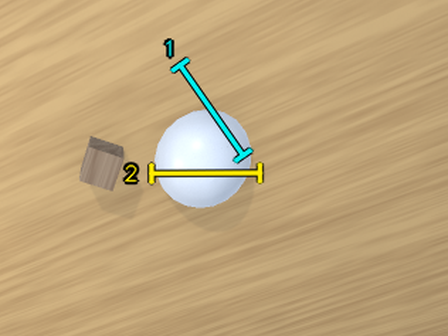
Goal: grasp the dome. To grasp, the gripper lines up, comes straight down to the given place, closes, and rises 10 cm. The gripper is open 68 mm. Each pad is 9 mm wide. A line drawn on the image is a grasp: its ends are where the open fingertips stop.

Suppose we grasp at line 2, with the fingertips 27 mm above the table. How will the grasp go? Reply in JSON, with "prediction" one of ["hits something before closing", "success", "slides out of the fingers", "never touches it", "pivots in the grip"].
{"prediction": "slides out of the fingers"}
